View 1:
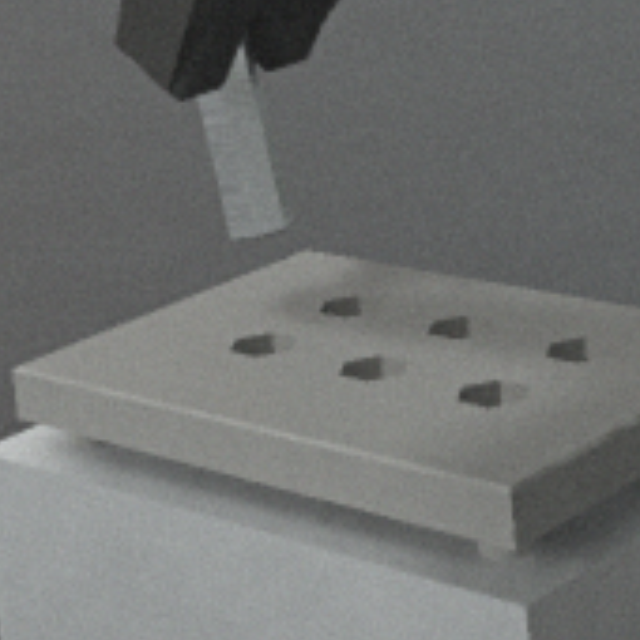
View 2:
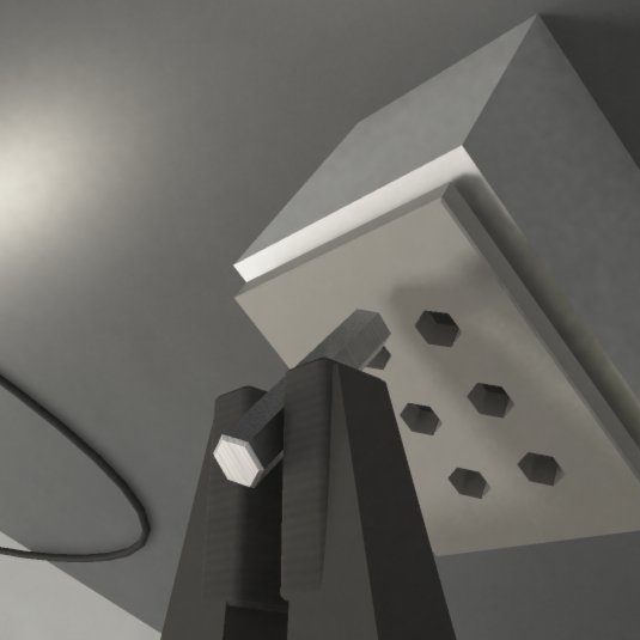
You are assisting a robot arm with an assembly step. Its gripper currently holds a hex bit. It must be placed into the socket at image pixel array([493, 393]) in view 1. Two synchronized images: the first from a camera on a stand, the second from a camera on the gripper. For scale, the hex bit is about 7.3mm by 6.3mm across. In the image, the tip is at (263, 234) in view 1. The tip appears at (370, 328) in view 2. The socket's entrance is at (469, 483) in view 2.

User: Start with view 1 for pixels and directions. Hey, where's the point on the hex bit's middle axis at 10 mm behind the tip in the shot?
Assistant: (242, 145)
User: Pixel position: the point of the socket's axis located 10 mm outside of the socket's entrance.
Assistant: (485, 293)
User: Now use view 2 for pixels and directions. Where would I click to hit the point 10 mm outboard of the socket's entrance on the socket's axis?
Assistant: (455, 528)
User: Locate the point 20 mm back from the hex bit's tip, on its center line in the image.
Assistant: (304, 394)
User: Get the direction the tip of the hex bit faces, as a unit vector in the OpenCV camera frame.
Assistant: [0.53, -0.31, 0.79]
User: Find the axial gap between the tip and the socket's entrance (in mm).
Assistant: 8.2
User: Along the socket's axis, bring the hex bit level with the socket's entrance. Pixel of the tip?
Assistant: (387, 297)
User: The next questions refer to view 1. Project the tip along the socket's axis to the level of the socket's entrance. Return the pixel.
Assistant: (270, 306)
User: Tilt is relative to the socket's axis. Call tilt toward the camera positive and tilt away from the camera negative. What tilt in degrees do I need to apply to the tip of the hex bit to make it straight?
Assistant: -8.0°
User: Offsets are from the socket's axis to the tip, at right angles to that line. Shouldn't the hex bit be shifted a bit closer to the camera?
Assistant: Yes
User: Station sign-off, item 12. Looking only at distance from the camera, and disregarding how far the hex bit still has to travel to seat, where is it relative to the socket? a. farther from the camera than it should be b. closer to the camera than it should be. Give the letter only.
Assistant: a
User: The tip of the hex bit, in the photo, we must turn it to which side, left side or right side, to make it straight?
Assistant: left
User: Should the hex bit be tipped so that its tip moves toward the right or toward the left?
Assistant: Its tip should move toward the left.
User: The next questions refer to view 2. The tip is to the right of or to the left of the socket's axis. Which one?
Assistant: left
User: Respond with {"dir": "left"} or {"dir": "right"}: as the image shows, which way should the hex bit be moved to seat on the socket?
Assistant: {"dir": "right"}
